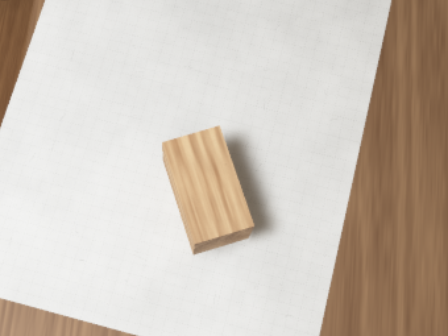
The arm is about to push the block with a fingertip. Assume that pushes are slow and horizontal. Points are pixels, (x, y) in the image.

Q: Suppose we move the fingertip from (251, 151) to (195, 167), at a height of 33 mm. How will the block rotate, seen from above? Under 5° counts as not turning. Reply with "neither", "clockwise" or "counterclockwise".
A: counterclockwise
